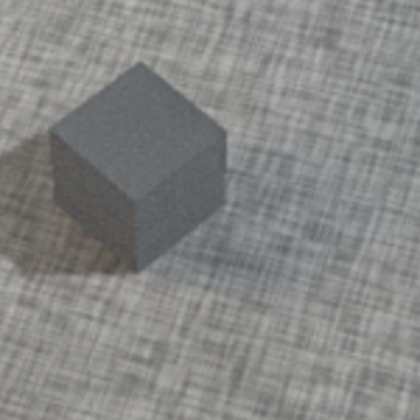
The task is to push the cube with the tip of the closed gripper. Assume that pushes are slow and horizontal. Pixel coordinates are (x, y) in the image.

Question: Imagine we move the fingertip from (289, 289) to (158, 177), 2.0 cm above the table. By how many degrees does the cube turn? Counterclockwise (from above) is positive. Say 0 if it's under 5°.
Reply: 0
